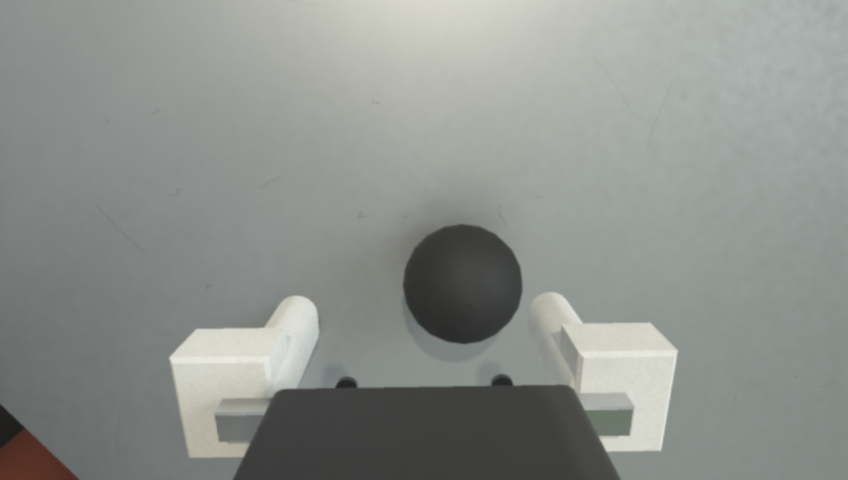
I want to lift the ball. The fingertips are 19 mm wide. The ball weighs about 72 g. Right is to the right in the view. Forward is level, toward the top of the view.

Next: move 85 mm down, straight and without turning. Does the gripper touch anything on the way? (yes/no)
yes
